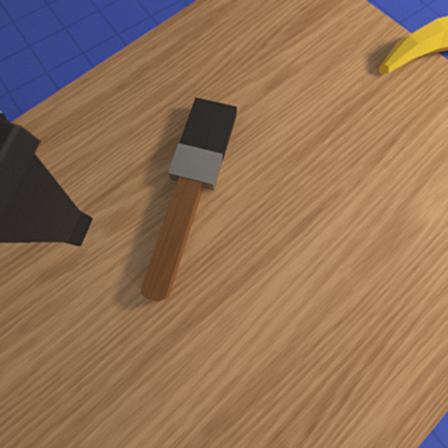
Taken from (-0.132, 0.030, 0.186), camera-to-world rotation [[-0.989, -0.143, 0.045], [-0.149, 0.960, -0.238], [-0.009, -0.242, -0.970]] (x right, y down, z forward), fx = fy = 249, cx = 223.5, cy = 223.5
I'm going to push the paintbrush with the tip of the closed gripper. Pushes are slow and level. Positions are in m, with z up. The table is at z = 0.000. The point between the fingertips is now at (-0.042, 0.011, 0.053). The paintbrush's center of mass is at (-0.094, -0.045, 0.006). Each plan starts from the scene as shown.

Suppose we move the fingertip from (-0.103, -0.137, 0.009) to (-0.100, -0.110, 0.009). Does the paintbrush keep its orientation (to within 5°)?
Yes

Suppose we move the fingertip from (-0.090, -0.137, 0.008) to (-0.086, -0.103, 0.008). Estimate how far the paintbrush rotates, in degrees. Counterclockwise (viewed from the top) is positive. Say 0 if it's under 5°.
0

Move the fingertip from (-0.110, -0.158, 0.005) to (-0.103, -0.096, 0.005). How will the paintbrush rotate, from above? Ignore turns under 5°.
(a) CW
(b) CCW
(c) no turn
c

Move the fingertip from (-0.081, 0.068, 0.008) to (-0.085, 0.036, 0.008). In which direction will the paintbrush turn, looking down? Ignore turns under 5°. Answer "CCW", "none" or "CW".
none

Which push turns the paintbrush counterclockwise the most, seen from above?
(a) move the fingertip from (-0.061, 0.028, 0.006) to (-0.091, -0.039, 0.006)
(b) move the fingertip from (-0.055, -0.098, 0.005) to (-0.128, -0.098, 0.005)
(a)
